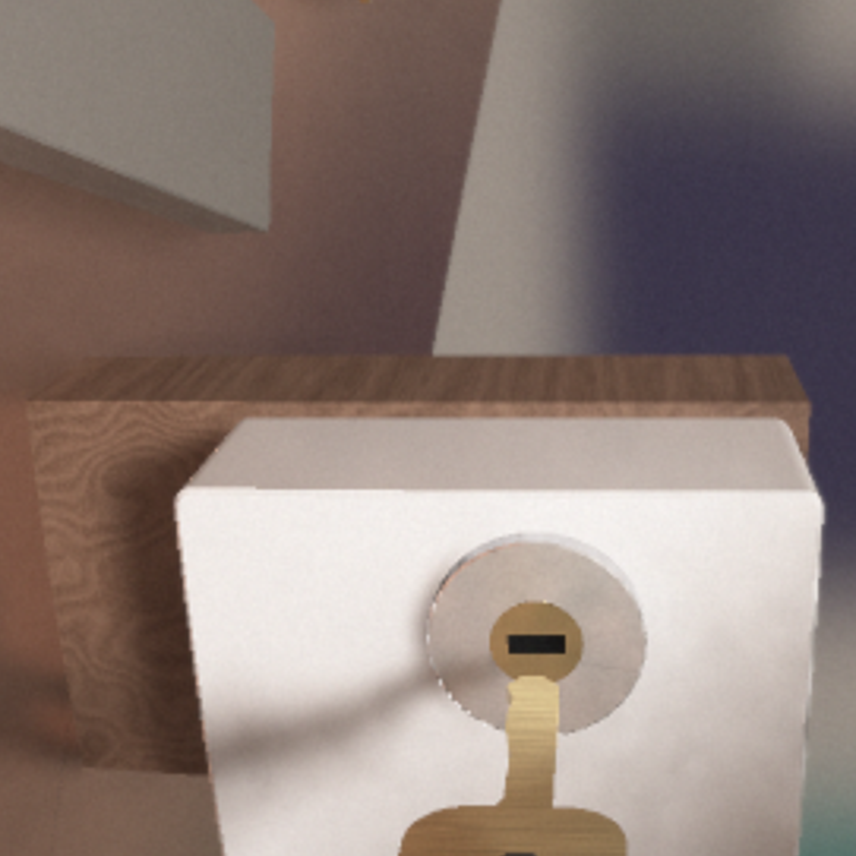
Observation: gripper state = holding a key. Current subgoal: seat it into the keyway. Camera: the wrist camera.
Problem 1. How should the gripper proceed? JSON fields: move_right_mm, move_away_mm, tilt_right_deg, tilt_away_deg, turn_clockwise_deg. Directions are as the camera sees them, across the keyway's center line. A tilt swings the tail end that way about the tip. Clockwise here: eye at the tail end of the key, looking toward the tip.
{"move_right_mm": 0.0, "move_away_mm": 0.0, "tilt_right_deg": 0, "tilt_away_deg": 0, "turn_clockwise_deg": 0}

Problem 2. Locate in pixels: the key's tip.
[532, 683]

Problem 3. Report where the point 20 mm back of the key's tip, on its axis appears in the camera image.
[524, 759]

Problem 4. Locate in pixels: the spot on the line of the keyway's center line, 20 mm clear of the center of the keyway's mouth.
[529, 712]

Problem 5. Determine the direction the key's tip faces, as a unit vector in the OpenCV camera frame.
[0.00, -0.27, 0.96]

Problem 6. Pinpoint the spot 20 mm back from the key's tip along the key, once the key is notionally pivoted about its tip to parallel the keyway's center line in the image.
[524, 759]

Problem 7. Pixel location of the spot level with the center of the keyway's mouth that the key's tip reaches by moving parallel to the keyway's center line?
[536, 643]
